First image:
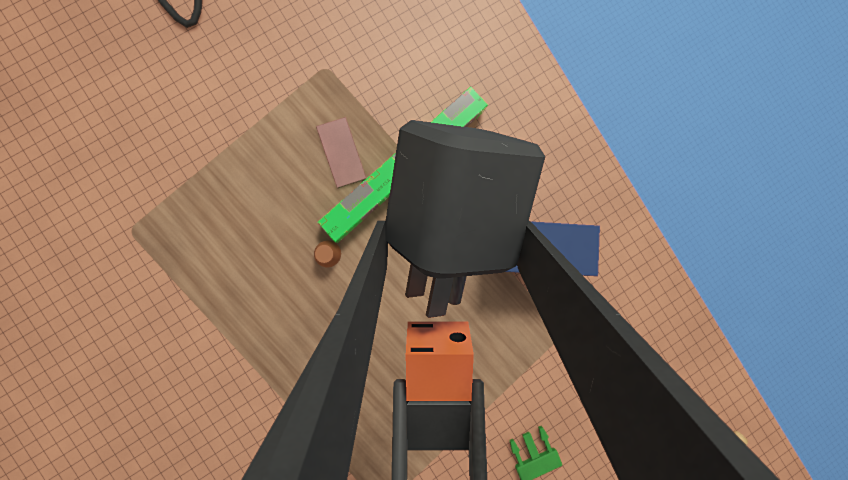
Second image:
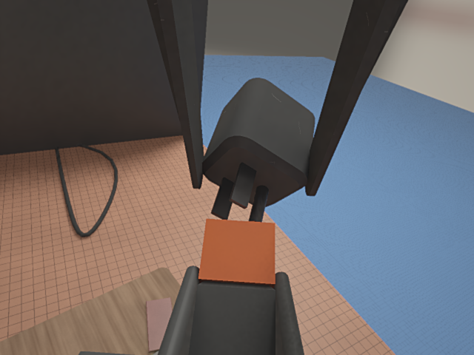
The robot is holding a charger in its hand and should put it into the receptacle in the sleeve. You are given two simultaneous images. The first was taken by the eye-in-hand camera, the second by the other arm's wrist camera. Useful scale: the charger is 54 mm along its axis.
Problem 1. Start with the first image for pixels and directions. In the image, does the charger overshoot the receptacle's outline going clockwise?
No.

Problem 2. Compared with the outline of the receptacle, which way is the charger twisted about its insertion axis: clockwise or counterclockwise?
It's twisted counterclockwise.

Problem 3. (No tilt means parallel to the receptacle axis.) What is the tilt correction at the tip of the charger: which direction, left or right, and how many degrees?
Right, 9.7°

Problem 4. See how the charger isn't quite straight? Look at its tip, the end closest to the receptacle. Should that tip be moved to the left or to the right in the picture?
Right

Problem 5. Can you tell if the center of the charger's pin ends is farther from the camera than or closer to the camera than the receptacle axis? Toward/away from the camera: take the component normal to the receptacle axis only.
Farther

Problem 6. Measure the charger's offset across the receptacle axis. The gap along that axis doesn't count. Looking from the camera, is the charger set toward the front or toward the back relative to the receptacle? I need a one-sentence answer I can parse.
It is set toward the back.

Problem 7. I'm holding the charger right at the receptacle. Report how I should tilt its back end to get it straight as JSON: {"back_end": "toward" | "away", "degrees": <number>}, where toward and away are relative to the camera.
{"back_end": "toward", "degrees": 3.5}

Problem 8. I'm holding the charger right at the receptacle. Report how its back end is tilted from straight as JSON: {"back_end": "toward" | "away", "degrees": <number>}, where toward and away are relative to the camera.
{"back_end": "away", "degrees": 3.5}

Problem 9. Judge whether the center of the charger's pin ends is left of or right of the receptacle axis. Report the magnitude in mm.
Left, 0.3 mm
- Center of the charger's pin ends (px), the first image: [438, 304]
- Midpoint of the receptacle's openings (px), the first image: [438, 337]
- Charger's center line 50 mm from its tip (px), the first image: [470, 145]
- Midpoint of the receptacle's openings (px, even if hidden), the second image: [239, 233]
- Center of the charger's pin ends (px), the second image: [240, 218]
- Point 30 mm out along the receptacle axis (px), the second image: [244, 156]
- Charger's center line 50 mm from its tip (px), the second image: [266, 119]
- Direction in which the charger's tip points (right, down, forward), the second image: [-0.23, 0.78, -0.58]
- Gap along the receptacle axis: 8.1 mm
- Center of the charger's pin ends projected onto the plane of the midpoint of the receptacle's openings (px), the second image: [239, 240]
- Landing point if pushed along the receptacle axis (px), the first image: [437, 326]

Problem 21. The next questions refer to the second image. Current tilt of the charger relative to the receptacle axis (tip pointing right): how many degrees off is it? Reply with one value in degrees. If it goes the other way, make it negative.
-9.9

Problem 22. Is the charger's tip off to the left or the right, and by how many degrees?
The left, 9.9°
